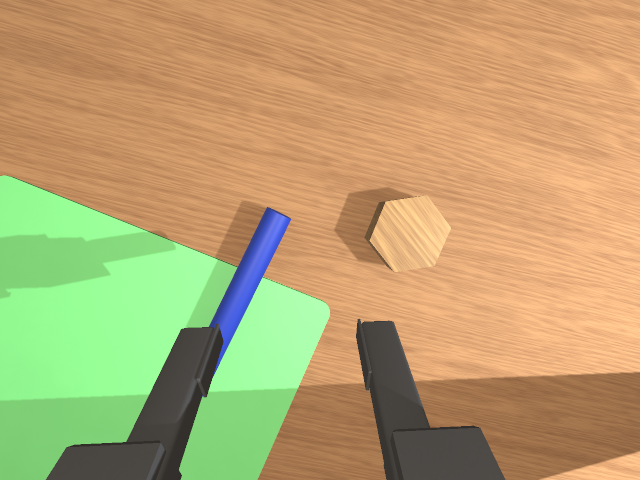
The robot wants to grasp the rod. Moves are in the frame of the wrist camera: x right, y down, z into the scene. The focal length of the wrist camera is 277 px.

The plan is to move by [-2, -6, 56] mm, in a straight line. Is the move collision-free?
Yes.
